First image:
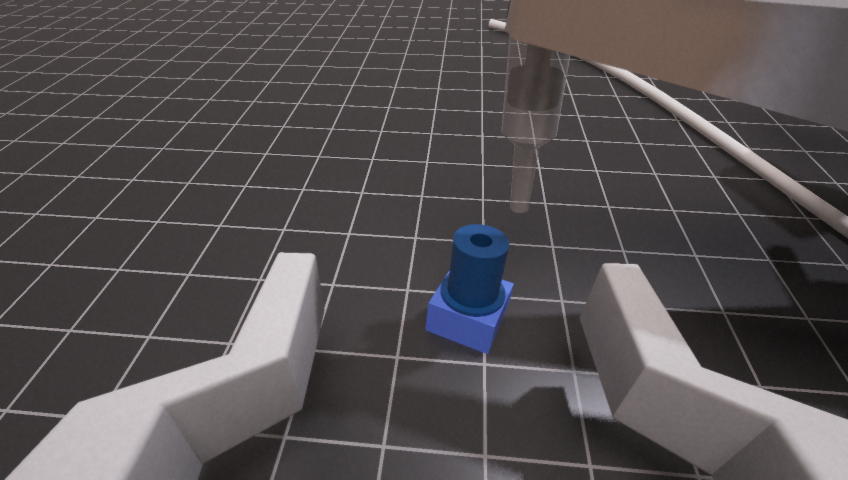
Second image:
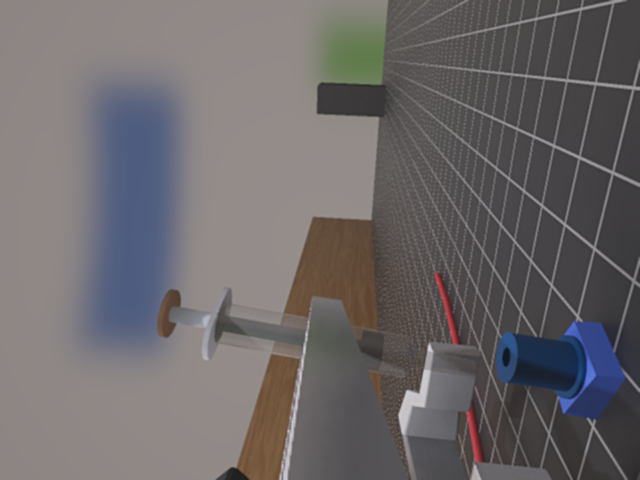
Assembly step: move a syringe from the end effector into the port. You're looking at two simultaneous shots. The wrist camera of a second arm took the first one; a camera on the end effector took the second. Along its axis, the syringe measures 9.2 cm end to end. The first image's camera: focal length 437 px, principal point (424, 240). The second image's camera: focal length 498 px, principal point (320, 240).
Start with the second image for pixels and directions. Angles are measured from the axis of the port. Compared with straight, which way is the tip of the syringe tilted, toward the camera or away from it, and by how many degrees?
Toward the camera, 4°

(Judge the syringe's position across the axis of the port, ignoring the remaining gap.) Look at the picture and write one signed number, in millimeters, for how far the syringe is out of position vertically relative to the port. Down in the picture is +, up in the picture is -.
+5.0 mm

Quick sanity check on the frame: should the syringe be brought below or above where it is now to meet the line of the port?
Above

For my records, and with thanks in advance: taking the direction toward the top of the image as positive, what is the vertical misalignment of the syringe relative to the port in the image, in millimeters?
-5.0 mm

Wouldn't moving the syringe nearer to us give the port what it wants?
No

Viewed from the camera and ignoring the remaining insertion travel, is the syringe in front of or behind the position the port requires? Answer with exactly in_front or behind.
in_front

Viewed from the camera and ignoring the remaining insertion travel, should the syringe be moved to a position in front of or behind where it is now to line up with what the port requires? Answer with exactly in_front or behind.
behind
